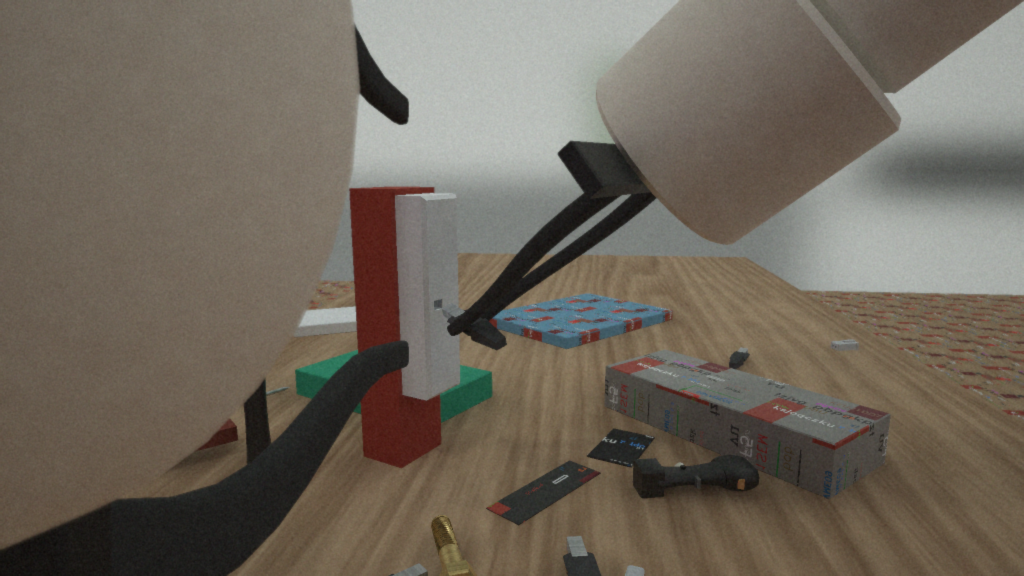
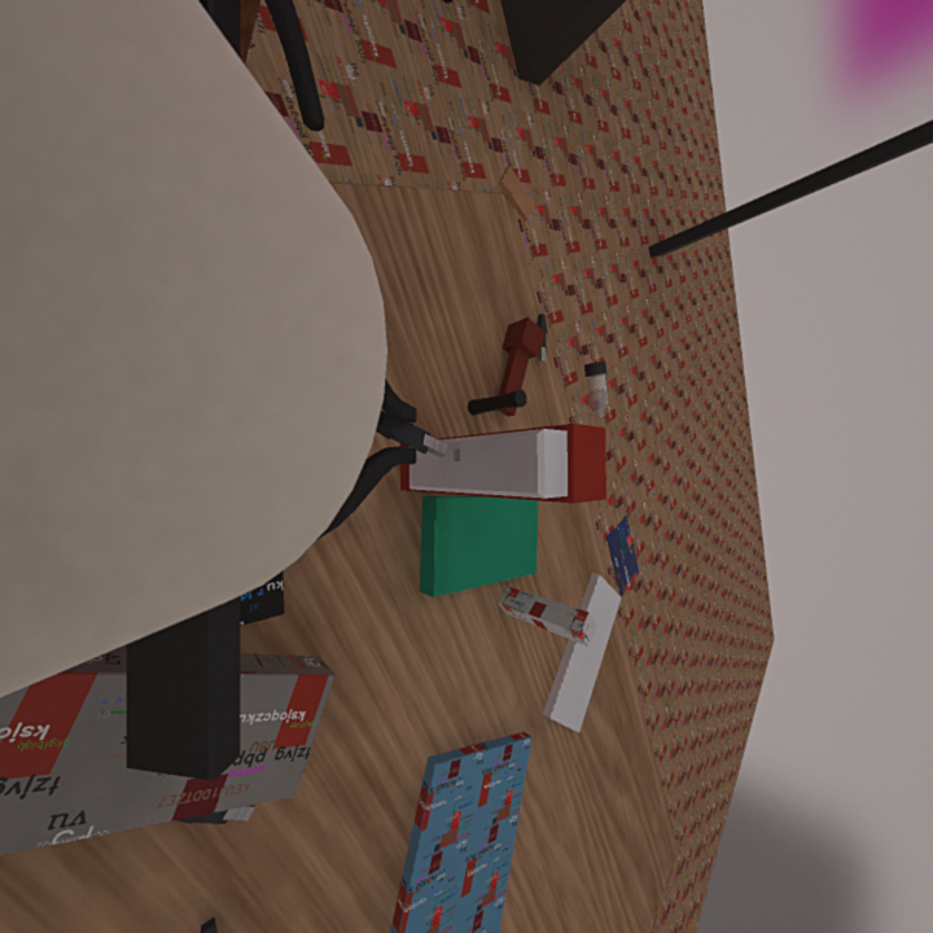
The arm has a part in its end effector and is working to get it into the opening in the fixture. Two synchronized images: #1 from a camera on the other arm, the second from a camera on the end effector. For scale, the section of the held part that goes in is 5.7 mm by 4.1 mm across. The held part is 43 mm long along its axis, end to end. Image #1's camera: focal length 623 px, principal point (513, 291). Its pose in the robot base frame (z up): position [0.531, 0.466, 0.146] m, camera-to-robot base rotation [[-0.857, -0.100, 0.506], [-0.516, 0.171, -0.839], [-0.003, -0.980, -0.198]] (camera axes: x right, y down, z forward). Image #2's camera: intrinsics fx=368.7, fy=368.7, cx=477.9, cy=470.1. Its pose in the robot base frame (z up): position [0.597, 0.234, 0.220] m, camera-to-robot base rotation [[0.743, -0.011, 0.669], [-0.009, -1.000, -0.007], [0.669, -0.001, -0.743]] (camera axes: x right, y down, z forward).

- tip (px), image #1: (447, 309)
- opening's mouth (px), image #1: (438, 304)
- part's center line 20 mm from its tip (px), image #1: (470, 324)
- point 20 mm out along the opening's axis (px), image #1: (473, 309)
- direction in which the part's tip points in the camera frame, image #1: [-0.59, -0.31, 0.75]
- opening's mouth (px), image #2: (457, 455)
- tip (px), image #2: (444, 451)
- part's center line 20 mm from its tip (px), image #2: (407, 433)
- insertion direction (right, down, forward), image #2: [0.74, -0.01, 0.67]
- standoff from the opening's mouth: 6.4 mm
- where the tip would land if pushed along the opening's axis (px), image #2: (455, 451)
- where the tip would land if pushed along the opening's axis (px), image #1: (436, 307)
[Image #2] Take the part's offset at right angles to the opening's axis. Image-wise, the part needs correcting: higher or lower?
Lower
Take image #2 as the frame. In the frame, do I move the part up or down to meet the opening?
down
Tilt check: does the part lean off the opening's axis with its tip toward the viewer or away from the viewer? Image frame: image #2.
toward
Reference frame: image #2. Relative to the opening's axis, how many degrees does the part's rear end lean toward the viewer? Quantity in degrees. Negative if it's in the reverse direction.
-10.7
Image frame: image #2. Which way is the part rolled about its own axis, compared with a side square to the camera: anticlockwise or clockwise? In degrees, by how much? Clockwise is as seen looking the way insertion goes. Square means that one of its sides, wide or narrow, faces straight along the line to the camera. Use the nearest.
Unclear from this view: somewhere between 7.0° anticlockwise and 47.0° anticlockwise. I'd look again from closer, or from another side.
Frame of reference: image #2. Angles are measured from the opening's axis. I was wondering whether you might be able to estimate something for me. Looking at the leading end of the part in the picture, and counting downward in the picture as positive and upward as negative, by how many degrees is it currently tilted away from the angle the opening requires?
+21.4°
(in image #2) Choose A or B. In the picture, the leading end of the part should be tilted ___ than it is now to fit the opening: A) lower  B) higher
B
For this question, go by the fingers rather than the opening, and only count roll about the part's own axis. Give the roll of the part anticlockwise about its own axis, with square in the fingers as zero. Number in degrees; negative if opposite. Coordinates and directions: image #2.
21.7
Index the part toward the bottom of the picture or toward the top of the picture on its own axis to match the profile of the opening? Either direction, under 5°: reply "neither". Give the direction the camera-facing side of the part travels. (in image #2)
down
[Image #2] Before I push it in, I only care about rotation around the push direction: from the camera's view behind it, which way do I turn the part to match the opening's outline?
Clockwise
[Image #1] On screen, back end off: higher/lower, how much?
Lower, 14.5°
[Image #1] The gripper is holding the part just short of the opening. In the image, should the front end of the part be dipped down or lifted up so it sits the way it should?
down
